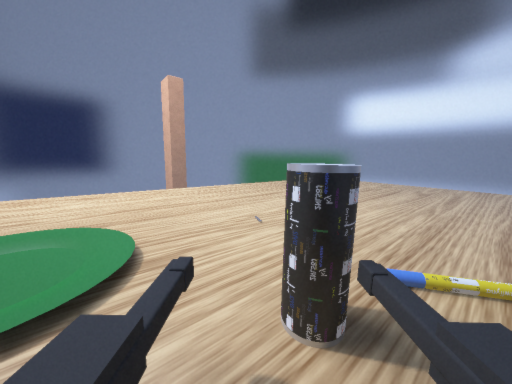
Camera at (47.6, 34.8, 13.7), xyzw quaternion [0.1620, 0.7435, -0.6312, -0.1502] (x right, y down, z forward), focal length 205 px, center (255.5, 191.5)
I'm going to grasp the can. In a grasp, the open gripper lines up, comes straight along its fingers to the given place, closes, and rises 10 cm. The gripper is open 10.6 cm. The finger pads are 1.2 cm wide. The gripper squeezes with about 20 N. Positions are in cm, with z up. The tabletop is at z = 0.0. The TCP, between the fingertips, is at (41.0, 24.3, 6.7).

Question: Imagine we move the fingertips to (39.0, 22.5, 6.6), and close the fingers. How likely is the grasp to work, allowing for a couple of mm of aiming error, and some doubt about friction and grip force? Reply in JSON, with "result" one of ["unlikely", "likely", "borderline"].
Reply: {"result": "borderline"}

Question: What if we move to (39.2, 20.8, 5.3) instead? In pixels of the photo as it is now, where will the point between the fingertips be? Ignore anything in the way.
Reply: (272, 259)

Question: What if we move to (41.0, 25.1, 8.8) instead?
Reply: (283, 241)
